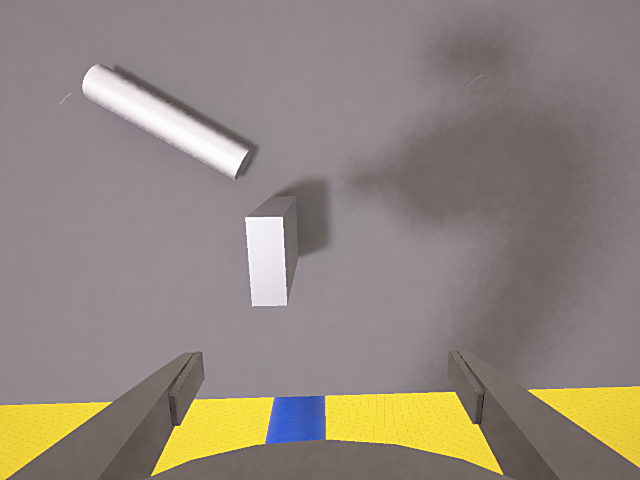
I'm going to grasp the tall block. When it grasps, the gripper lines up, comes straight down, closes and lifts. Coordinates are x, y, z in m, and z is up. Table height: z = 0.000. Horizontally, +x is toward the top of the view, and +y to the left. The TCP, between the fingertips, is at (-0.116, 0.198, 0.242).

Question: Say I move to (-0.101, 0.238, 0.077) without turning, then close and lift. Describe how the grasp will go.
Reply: It's held firmly, and lifts cleanly.

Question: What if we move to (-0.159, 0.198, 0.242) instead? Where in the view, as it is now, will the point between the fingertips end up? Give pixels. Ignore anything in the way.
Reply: (324, 465)
